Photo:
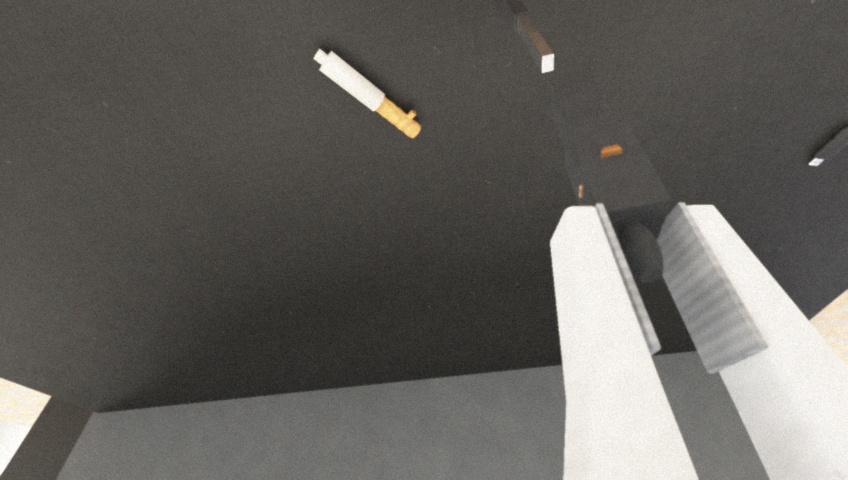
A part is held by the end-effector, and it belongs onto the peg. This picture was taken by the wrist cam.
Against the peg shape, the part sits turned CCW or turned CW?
CCW
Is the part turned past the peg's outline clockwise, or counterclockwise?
counterclockwise
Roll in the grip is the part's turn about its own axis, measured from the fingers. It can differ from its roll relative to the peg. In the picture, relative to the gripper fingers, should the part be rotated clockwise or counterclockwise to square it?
It should be rotated clockwise.
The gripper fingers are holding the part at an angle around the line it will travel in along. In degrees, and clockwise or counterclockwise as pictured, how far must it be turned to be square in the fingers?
17 degrees, clockwise
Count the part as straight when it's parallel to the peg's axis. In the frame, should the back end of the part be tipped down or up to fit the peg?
up
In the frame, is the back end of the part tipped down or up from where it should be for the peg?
down
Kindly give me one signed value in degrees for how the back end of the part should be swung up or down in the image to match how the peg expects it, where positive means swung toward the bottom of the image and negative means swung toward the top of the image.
-6°
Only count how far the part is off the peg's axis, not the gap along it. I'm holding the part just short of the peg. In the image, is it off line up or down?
up
